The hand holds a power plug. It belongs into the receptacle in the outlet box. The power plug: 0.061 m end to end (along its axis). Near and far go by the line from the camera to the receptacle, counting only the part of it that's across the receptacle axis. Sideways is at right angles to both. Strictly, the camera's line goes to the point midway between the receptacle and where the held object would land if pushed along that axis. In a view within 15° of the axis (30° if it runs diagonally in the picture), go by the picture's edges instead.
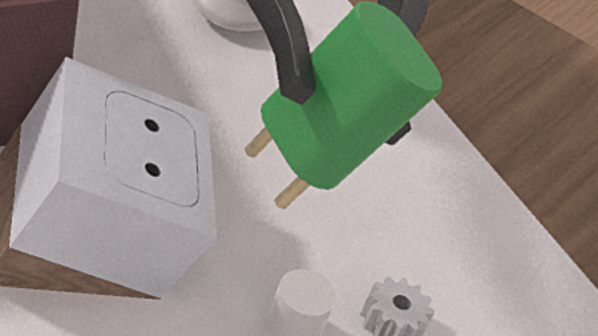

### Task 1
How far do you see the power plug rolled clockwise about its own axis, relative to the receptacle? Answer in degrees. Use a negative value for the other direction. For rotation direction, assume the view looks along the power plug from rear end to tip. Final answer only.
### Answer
-29
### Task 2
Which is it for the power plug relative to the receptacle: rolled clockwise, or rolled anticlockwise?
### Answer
anticlockwise
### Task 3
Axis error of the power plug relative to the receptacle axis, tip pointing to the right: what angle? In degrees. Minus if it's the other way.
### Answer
-2
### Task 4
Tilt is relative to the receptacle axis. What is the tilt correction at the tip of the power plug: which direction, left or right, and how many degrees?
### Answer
Right, 2°
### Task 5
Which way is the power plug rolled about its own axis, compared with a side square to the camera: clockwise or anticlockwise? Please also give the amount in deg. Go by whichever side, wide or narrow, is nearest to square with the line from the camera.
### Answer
clockwise, 25 degrees
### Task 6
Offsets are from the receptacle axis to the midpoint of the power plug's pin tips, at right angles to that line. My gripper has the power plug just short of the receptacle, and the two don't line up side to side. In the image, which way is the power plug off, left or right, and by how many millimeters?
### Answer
Right, 32 mm
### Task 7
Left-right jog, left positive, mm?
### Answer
32 mm
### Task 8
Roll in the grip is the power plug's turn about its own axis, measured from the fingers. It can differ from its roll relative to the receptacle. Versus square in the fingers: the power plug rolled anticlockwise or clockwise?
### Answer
anticlockwise
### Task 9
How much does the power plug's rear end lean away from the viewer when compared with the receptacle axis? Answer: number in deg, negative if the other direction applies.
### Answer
1
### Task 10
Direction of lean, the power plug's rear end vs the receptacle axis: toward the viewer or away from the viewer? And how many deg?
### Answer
away, 1 degree
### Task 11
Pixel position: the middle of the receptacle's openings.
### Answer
(152, 147)
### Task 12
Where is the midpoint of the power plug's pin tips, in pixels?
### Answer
(264, 178)
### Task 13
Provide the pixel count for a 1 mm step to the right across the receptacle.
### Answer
3.3
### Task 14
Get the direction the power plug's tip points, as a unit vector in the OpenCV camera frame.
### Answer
[-0.47, 0.61, 0.64]
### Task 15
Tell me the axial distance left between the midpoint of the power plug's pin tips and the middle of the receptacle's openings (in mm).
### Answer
12 mm
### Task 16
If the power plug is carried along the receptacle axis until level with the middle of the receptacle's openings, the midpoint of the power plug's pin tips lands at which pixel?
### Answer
(241, 201)
